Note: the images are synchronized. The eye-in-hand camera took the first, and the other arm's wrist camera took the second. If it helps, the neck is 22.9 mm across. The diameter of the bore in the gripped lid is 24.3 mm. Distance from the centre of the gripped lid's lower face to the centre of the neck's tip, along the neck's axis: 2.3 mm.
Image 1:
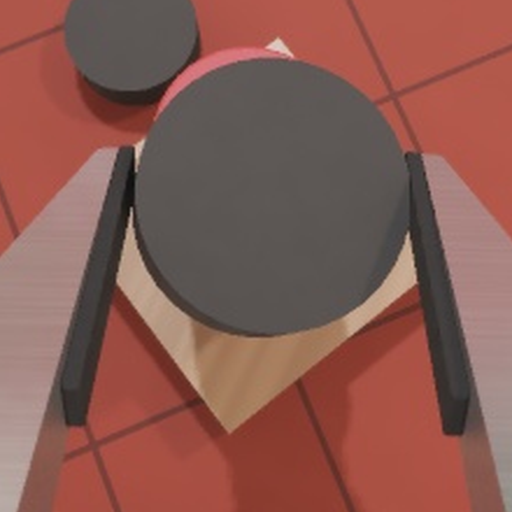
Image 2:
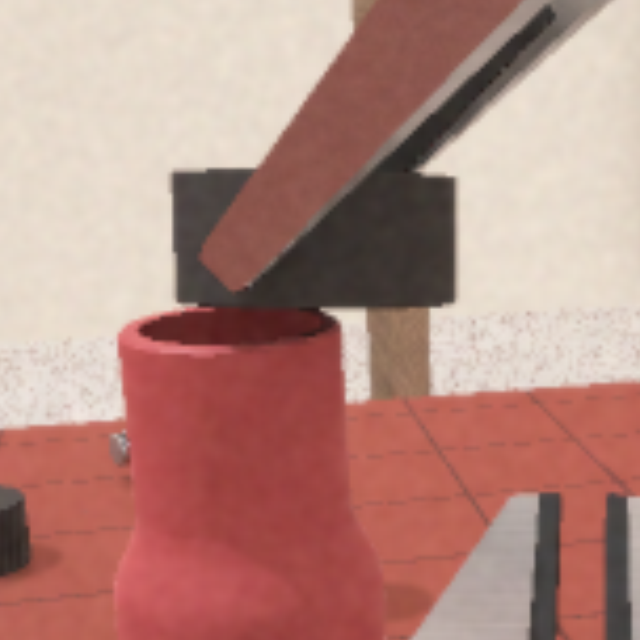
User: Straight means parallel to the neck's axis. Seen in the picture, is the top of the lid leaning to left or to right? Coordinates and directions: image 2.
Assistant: right
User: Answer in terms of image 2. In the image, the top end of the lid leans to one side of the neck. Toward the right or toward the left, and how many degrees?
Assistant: Toward the right, 2.5°
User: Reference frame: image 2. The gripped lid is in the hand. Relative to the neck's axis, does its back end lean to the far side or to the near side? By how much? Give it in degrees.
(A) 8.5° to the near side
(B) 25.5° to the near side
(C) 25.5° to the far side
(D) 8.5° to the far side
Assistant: D
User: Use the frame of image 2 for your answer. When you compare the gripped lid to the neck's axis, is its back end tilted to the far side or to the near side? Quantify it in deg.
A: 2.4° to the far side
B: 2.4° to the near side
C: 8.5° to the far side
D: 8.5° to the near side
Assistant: C
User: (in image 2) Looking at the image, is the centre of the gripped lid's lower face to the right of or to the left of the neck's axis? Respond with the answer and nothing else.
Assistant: Right
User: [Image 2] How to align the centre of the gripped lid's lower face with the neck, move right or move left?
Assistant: Left
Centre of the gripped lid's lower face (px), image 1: (257, 210)
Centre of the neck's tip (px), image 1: (247, 137)
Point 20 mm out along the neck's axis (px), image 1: (244, 92)
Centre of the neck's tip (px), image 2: (230, 324)
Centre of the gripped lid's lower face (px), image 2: (318, 302)
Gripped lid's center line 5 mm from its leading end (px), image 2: (317, 254)
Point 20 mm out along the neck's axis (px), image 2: (215, 128)
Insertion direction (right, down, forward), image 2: [0.00, 0.95, 0.32]
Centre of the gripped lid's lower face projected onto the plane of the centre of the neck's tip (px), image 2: (319, 324)
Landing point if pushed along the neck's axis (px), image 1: (257, 213)
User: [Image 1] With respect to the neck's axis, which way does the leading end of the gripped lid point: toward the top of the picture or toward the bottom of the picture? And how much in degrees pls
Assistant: Down, 0.3°
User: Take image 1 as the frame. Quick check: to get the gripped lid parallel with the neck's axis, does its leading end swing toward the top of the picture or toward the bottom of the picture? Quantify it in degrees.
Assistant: Up, 0.3°
